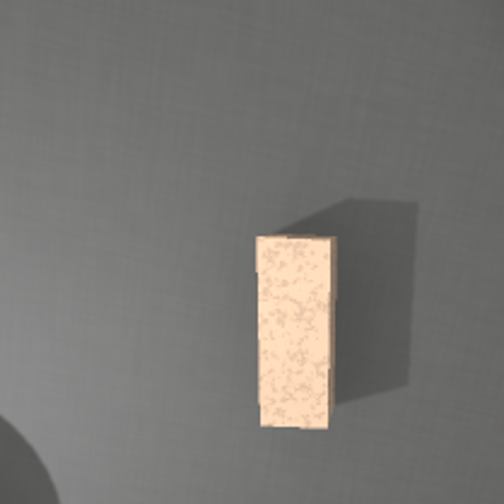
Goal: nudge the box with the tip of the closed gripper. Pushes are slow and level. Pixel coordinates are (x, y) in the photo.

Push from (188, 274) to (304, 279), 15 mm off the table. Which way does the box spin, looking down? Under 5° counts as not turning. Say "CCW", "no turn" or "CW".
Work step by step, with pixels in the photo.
In the photo, it goes mostly right.
The center of mass is at (299, 329).
The push's line passes above the center of mass.
Pushing right, above the center of mass, turns it clockwise.
Answer: CW
